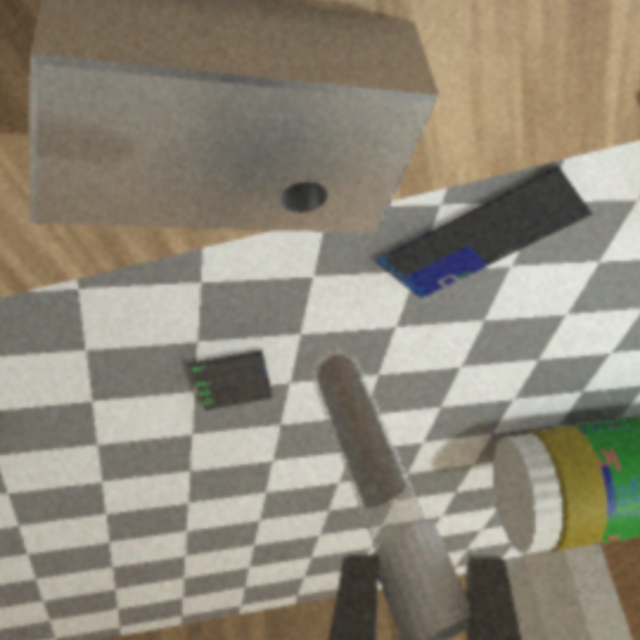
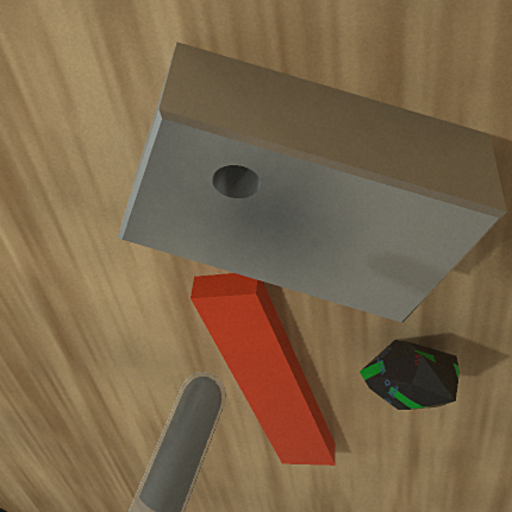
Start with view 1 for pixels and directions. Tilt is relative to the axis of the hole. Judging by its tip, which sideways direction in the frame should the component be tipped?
Right
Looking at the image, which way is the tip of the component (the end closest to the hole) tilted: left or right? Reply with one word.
left
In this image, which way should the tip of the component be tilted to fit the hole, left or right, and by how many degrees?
Right, 13 degrees
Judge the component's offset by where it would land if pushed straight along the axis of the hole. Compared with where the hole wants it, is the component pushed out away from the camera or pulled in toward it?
Pulled in
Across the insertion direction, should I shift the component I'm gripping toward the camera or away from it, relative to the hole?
I should shift it away from the camera.
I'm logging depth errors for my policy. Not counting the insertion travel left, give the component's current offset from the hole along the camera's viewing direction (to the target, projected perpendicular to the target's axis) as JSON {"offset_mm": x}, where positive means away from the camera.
{"offset_mm": -8.5}
